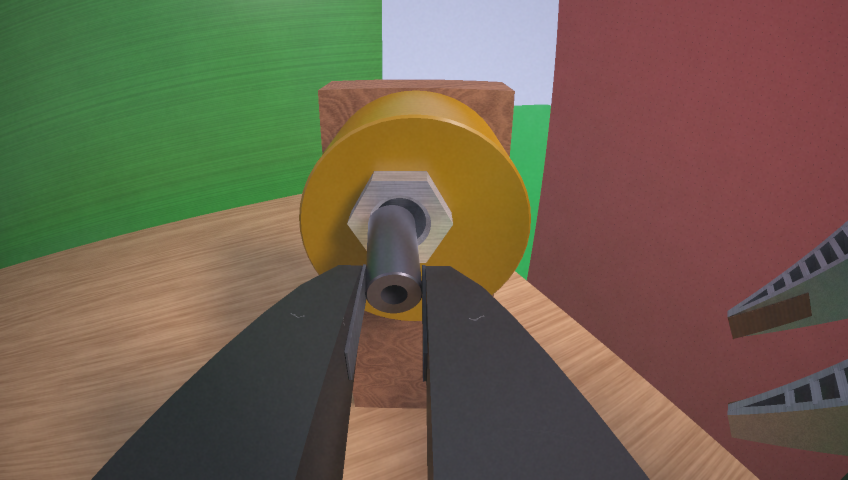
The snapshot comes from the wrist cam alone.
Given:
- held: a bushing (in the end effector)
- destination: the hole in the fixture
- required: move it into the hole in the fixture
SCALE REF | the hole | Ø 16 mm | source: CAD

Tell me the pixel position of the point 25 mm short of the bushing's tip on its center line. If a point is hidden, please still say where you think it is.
(393, 282)
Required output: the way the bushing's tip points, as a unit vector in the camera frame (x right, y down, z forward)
[-0.08, -0.60, 0.80]
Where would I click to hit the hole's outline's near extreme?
(402, 200)
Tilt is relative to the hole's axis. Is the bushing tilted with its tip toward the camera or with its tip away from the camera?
It's tilted 7° with its tip toward the camera.
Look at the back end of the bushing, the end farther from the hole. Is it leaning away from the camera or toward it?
Away
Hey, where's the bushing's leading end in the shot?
(391, 225)
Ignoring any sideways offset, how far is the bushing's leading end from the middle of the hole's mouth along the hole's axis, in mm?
2.1 mm
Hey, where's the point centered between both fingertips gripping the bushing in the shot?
(394, 277)
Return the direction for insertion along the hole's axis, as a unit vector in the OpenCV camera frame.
[0.00, -0.49, 0.87]
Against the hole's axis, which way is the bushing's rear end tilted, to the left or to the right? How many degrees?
right, 5 degrees
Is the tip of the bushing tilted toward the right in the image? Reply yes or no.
no
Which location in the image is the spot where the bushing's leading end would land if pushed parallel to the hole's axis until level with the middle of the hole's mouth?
(392, 221)
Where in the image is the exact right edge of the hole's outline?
(425, 226)
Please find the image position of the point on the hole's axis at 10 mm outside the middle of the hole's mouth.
(398, 240)
